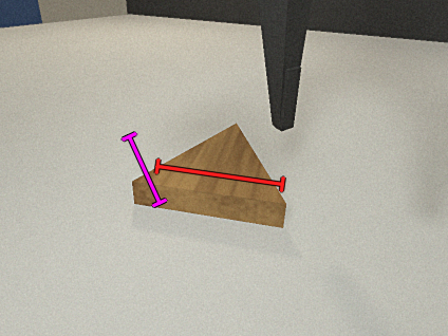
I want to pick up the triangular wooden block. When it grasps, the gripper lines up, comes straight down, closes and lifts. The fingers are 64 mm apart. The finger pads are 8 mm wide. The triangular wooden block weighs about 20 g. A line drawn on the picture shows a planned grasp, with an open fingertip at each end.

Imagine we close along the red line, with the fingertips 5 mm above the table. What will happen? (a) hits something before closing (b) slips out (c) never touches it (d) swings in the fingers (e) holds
e
